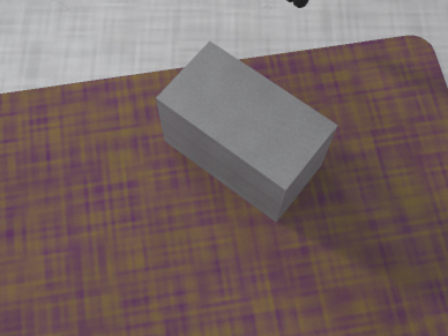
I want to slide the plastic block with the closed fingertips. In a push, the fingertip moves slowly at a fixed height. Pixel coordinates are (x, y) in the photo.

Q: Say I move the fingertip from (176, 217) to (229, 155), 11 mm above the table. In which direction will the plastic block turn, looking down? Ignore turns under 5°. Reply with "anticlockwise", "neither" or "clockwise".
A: neither
